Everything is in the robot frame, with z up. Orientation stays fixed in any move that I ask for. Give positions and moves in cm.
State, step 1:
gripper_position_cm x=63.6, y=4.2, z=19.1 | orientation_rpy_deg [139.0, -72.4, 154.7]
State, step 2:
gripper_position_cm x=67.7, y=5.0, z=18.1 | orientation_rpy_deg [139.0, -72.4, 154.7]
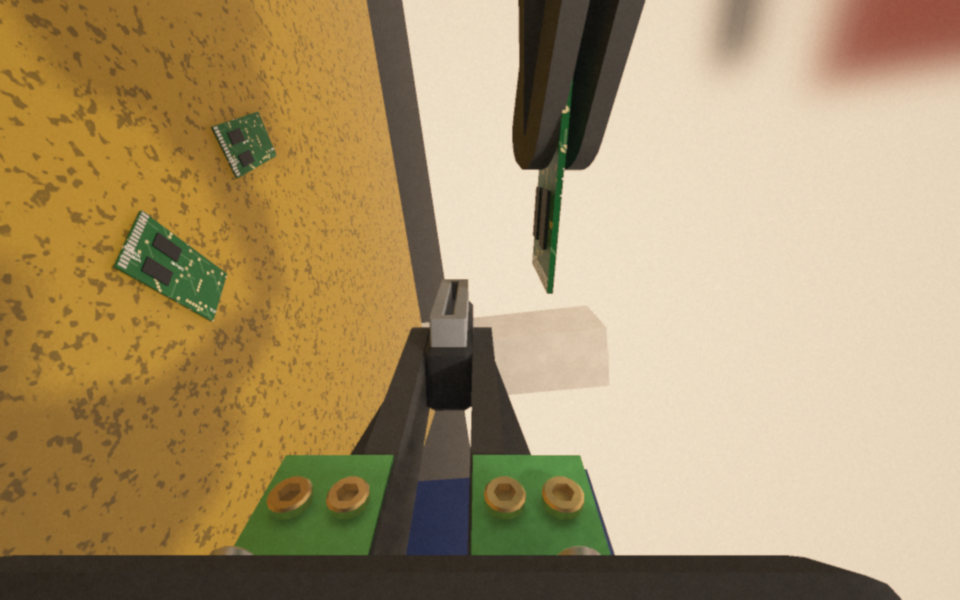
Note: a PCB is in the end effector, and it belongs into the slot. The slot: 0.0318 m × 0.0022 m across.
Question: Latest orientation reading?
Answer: [139.0, -72.4, 154.7]
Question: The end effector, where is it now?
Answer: x=67.7, y=5.0, z=18.1
